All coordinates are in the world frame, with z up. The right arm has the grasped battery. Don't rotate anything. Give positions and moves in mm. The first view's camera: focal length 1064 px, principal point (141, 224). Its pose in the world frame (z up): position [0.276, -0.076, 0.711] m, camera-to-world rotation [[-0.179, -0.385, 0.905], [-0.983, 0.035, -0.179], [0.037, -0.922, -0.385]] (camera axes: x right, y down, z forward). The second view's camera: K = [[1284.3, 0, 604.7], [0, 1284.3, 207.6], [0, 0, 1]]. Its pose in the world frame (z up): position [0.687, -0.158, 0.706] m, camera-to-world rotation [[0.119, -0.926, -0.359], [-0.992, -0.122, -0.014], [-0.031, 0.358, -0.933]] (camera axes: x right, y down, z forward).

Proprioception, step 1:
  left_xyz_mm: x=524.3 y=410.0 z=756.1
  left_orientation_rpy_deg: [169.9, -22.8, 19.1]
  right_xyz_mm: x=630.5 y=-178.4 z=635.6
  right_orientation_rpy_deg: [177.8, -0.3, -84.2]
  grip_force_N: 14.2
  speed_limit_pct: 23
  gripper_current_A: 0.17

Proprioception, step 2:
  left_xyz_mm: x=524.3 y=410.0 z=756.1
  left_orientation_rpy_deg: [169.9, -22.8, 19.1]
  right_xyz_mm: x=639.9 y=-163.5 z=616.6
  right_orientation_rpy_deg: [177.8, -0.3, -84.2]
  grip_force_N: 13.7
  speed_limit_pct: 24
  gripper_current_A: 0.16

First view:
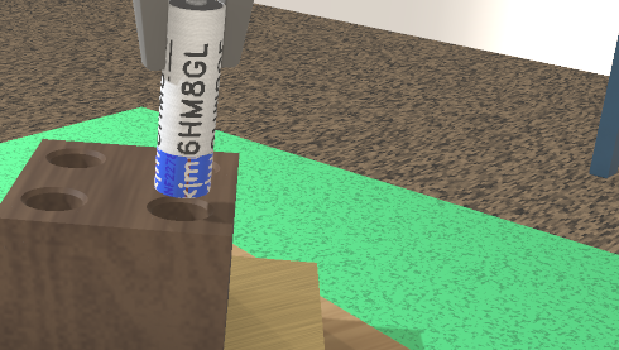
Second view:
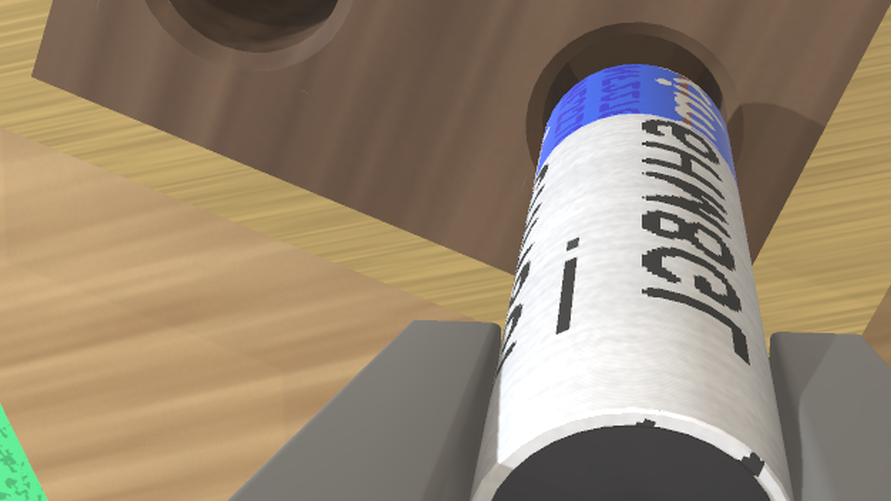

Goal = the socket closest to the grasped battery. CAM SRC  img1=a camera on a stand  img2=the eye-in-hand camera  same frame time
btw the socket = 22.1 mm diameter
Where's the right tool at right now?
x=639.9 y=-163.5 z=616.6

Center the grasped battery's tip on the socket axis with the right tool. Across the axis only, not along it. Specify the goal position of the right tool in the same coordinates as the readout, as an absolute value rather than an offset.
x=640.0 y=-163.3 z=616.6

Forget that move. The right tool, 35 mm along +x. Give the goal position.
x=674.9 y=-163.5 z=616.6

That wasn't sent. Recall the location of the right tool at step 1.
x=630.5 y=-178.4 z=635.6
